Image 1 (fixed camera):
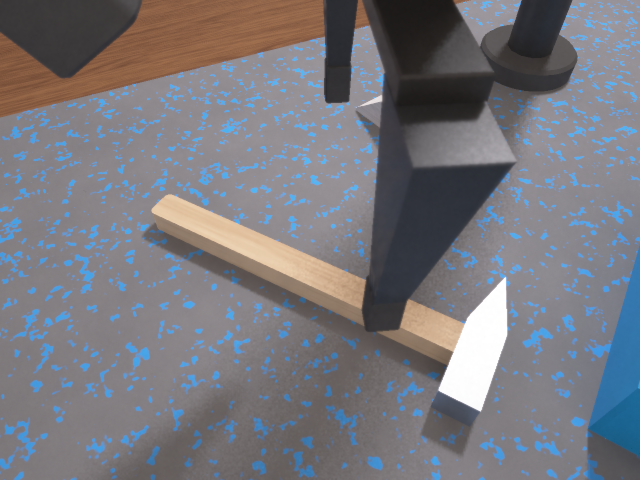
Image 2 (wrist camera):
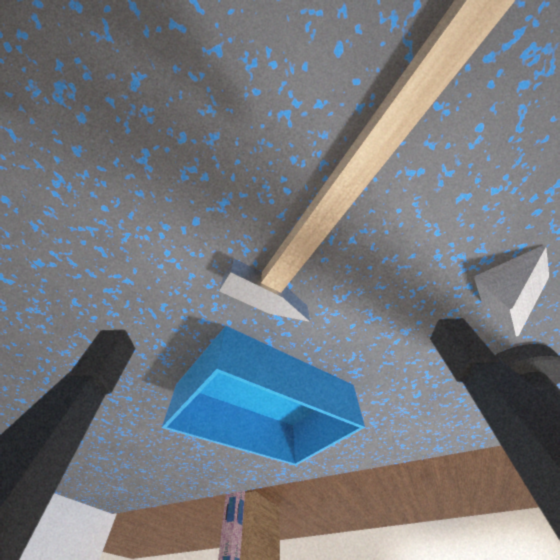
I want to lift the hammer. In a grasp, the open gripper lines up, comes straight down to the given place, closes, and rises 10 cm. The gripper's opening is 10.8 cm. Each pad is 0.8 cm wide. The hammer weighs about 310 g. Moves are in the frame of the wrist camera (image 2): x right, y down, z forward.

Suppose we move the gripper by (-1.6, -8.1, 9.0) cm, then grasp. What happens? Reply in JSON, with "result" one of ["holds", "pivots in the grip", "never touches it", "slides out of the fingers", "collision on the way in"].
{"result": "collision on the way in"}

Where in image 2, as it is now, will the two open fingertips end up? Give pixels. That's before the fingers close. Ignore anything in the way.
(182, 195) and (335, 190)

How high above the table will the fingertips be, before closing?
1.2 cm
